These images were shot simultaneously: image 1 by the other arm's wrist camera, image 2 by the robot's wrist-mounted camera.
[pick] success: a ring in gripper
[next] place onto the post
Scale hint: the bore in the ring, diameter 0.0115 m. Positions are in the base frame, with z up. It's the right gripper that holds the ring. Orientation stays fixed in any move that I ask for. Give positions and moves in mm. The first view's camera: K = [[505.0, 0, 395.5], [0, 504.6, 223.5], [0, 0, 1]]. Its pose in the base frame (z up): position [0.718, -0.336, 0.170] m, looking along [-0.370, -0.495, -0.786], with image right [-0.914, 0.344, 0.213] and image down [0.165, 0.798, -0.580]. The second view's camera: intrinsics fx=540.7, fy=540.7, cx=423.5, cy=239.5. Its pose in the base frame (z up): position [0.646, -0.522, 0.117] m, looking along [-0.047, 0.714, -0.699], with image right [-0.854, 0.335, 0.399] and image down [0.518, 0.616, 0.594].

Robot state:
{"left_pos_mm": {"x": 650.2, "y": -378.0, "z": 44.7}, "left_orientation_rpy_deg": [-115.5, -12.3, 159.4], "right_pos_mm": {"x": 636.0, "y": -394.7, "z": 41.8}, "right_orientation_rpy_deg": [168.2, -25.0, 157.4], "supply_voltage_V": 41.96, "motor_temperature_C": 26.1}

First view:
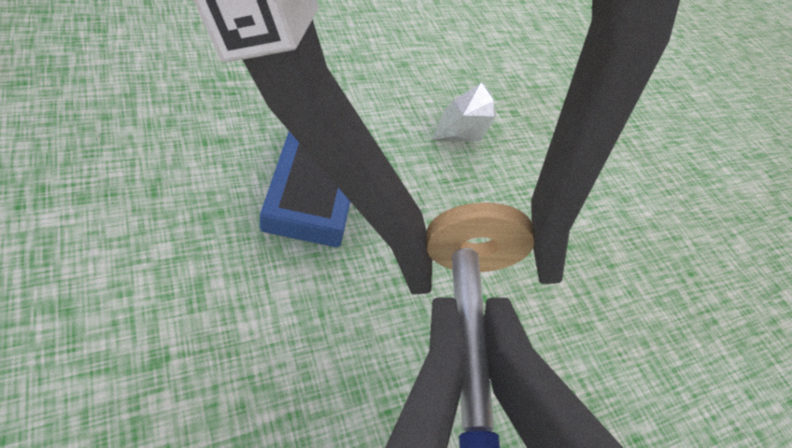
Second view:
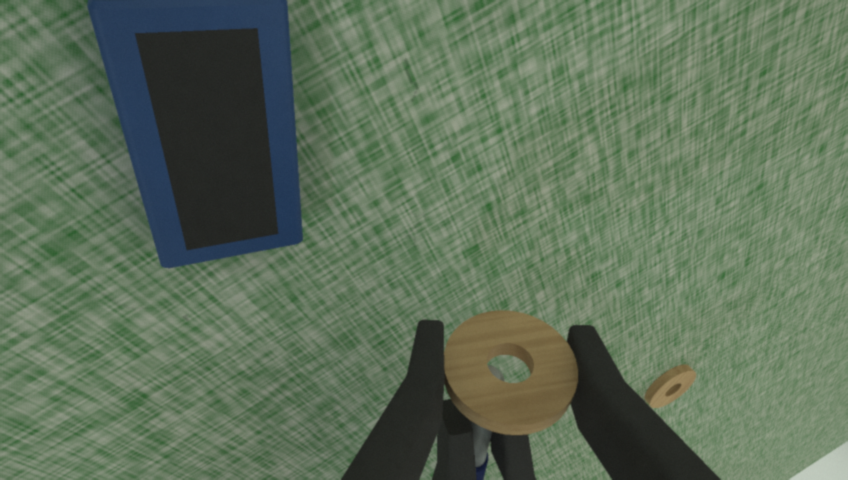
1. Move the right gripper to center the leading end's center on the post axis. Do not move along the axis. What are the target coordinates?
{"x": 640.0, "y": -396.3, "z": 40.1}
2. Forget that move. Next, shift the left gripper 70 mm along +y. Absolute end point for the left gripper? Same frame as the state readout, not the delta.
{"x": 650.2, "y": -308.0, "z": 44.7}
